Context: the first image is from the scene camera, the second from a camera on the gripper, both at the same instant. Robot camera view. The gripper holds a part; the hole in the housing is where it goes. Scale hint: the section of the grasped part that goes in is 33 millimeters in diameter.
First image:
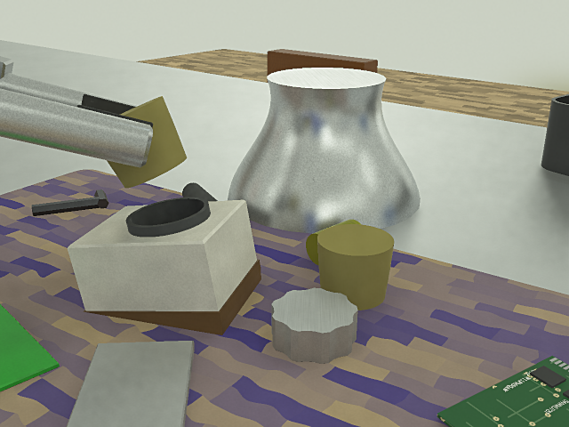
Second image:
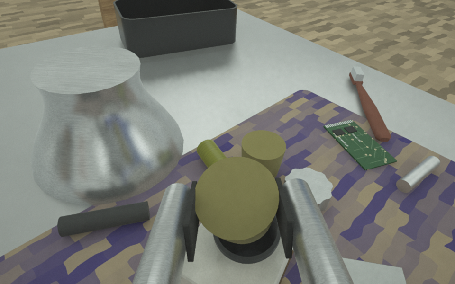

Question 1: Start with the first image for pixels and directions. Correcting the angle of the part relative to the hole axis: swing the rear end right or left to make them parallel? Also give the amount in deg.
Right, 14 deg

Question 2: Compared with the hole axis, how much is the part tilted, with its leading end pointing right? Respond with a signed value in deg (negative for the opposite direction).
14

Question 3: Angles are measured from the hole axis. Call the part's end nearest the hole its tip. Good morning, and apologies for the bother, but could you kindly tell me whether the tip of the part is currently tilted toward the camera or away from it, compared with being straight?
Toward

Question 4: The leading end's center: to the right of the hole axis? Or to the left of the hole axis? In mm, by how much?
Left, 1.1 mm

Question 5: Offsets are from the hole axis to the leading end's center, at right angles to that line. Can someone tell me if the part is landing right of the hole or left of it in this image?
It's landing left of it.

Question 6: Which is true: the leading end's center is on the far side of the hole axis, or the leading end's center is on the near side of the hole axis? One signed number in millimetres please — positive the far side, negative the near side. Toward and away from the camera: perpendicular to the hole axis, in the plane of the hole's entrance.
2.4

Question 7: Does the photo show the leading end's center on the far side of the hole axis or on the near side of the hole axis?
Far side
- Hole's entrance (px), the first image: (167, 211)
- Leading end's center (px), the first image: (155, 172)
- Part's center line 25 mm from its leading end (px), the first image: (129, 120)
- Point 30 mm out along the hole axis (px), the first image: (152, 146)
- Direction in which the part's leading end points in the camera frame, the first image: [0.40, 0.87, 0.27]
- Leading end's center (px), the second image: (241, 211)
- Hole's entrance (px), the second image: (246, 225)
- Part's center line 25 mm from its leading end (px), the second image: (236, 198)
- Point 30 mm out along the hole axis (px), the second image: (246, 197)
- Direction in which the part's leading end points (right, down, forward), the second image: [0.14, 0.44, 0.89]
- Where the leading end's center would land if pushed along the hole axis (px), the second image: (242, 227)
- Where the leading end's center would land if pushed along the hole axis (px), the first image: (164, 210)

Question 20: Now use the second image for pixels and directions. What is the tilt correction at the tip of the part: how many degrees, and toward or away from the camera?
14° toward the camera

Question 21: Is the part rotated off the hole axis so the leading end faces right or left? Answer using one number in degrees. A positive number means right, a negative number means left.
5

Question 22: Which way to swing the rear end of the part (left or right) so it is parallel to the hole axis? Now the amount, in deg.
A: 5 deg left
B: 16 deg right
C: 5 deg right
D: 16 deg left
C
